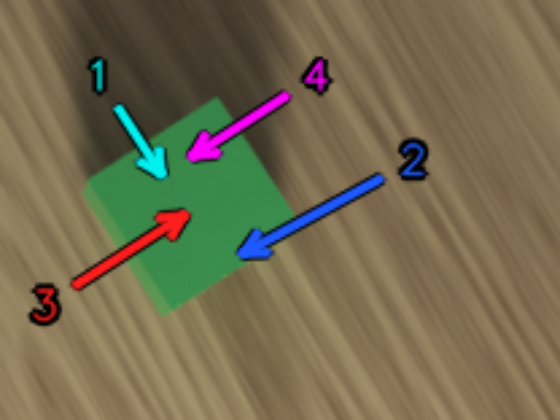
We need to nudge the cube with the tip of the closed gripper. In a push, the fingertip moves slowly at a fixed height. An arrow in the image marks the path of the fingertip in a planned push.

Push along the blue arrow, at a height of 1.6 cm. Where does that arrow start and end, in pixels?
From (379, 179) to (243, 253)

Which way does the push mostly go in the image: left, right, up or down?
left

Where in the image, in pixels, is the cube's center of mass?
(189, 210)

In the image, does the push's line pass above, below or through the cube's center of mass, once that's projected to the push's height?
Below it

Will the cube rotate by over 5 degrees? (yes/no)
yes
